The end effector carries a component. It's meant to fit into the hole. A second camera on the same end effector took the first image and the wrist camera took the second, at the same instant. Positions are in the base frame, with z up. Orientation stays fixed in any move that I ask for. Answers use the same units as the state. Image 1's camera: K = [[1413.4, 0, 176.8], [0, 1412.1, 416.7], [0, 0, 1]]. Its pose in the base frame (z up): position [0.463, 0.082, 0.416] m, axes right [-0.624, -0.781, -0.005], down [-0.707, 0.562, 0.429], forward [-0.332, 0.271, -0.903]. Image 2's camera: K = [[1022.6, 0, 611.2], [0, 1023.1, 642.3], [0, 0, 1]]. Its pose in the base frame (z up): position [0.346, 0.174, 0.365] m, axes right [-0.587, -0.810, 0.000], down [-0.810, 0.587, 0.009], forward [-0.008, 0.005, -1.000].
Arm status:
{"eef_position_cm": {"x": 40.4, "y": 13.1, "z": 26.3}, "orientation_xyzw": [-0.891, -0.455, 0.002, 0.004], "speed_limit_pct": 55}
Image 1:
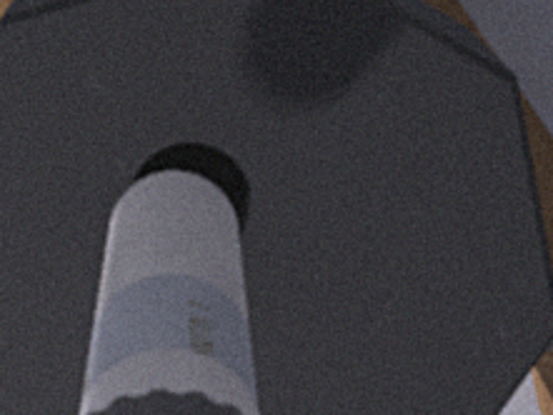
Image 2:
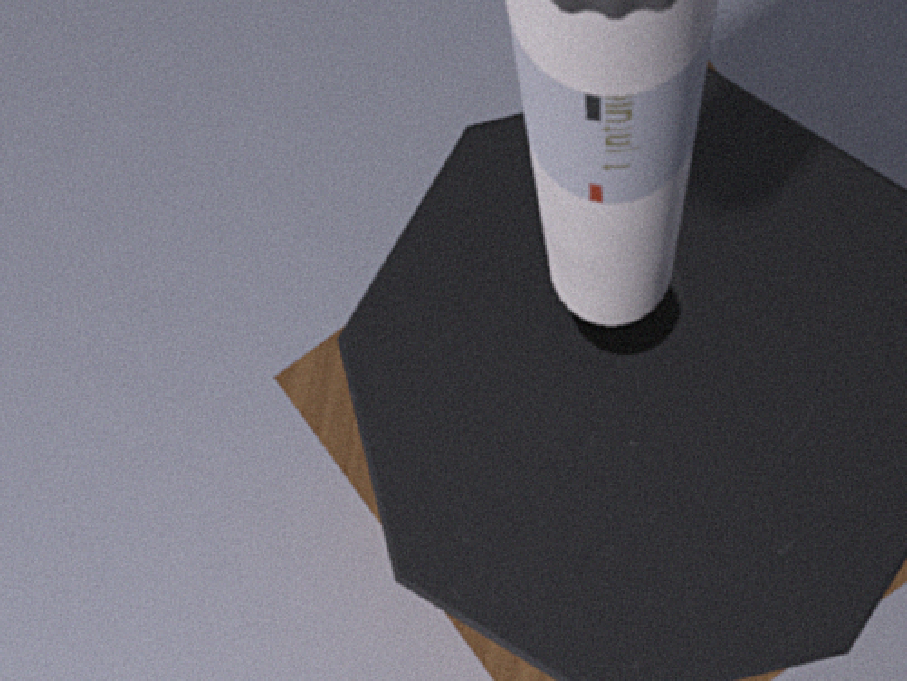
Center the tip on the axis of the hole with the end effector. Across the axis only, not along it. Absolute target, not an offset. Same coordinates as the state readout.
{"x": 40.2, "y": 12.9, "z": 26.3}
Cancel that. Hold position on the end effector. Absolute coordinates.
{"x": 40.4, "y": 13.1, "z": 26.3}
